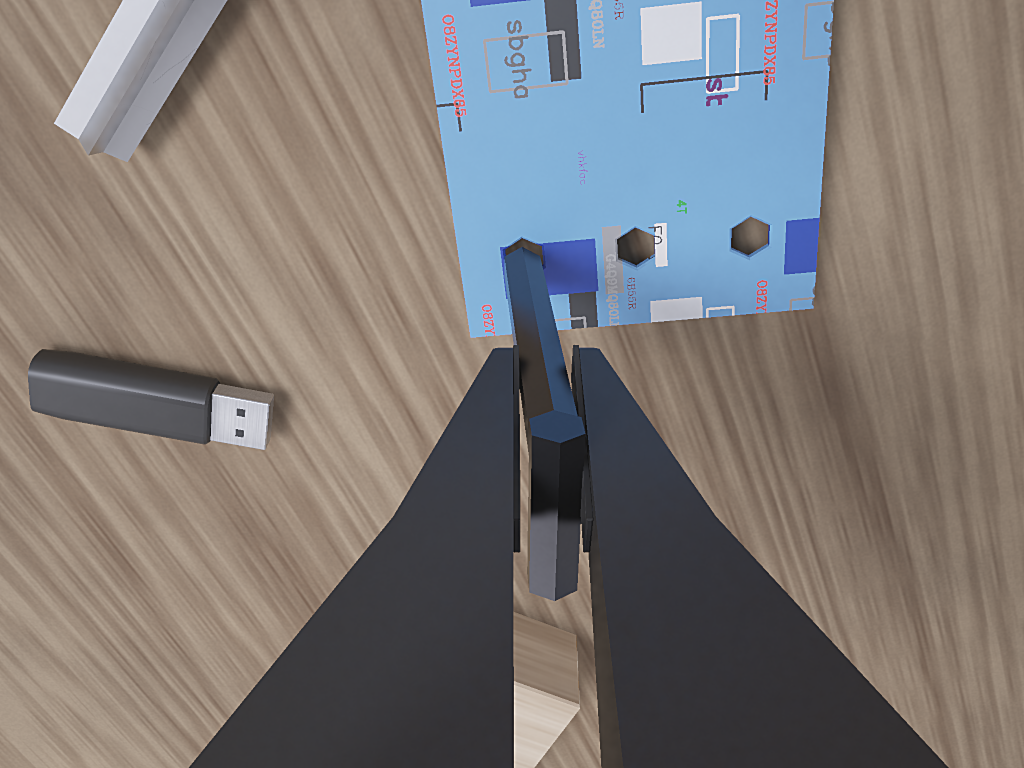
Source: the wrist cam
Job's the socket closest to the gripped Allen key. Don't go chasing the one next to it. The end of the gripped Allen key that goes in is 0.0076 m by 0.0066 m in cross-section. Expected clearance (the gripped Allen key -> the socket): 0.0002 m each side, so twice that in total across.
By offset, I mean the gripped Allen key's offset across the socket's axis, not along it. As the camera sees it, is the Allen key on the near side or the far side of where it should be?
the far side
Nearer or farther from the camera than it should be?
farther
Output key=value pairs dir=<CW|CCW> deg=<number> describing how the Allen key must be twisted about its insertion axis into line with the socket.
dir=CCW deg=6
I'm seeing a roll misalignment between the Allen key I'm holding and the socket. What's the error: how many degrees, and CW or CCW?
6° CW
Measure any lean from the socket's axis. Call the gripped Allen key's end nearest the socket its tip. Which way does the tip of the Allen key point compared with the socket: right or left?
Left
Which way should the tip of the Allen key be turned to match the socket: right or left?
Right
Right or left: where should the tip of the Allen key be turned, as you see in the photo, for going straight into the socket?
right
